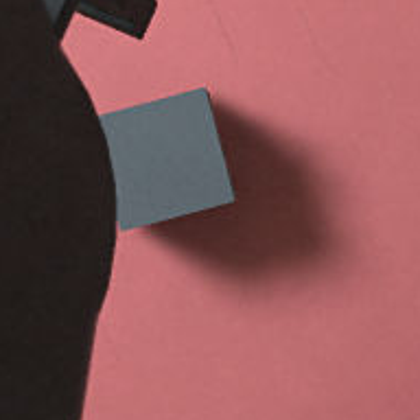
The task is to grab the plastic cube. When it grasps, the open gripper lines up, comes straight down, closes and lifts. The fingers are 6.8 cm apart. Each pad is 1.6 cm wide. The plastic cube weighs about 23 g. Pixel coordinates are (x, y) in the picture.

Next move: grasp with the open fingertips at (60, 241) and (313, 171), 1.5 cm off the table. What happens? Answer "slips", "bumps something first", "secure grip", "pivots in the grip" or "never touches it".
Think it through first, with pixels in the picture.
Way in: clear.
The fingers overlap it by 1.4 cm from their tips.
Width at the pads: 2.8 cm
Once gripped, the pads press on it head-on.
Weight: about 23 g
Center of mass: (167, 159), 1.2 cm horizontally from the middle of where it's gripped
The pads can hold that.
Answer: secure grip
